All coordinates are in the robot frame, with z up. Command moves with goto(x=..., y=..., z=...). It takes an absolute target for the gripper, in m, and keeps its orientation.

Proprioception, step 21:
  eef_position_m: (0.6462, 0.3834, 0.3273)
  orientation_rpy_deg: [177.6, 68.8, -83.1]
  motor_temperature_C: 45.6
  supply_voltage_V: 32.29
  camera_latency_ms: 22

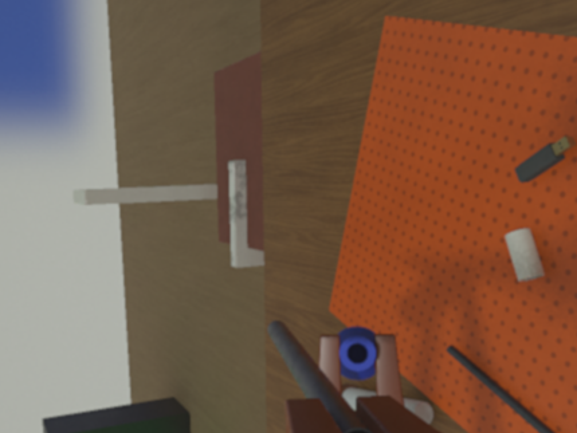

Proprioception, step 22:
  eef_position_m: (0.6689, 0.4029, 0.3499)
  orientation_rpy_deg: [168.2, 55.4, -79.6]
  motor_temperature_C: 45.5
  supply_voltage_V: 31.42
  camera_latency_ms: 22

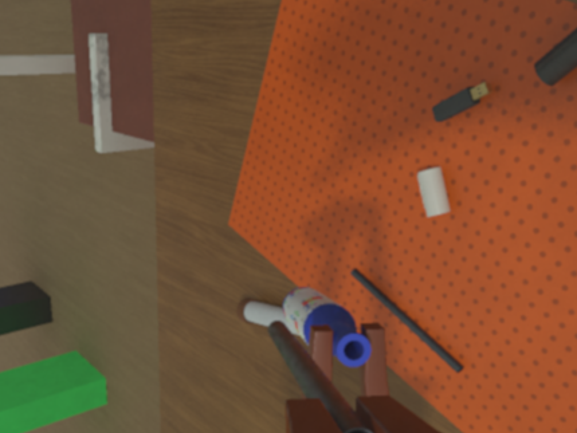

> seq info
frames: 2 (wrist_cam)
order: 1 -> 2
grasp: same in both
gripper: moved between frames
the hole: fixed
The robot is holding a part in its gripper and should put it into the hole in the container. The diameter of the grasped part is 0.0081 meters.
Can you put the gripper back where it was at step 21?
goto(x=0.6462, y=0.3834, z=0.3273)
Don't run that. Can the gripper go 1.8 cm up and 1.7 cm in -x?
goto(x=0.6519, y=0.4029, z=0.3679)
